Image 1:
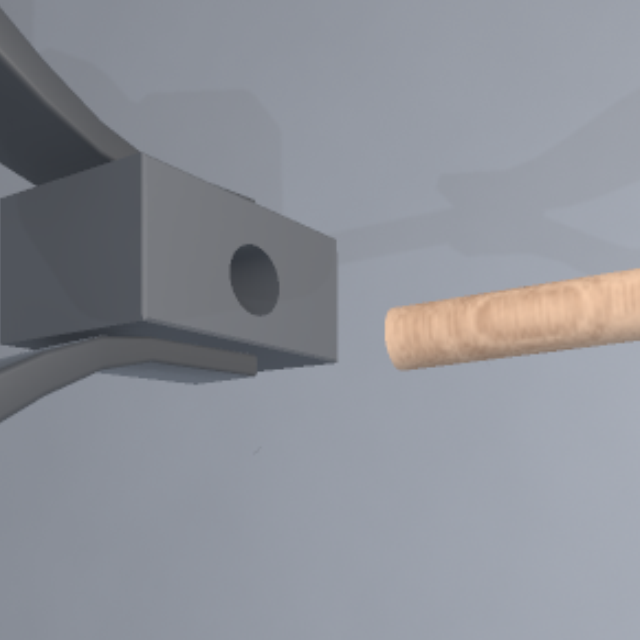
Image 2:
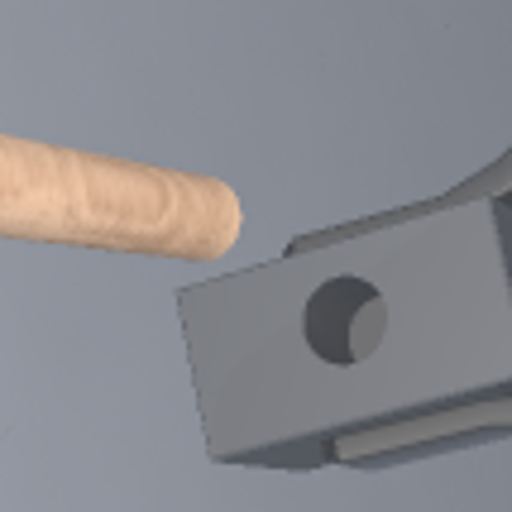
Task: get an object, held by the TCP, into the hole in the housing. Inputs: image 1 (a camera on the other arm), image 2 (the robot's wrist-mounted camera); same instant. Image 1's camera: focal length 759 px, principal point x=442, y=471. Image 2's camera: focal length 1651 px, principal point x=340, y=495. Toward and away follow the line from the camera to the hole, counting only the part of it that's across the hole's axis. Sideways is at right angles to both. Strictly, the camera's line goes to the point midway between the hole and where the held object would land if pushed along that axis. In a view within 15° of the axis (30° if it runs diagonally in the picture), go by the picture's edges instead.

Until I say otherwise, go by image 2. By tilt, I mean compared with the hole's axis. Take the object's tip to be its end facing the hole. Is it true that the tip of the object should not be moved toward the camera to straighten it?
Yes

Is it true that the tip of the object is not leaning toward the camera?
No

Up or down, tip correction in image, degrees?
Down 7°

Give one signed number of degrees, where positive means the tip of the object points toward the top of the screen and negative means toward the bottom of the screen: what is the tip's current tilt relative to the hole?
7

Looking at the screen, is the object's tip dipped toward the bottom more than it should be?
No

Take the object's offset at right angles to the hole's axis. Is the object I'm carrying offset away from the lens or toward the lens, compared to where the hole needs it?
It's offset away from the lens.

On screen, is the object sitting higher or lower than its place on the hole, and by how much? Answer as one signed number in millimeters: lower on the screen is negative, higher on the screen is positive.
+4.0 mm

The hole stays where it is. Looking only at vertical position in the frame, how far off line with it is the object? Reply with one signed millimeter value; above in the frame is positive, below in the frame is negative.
+4.0 mm

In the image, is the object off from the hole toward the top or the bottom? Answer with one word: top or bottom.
top
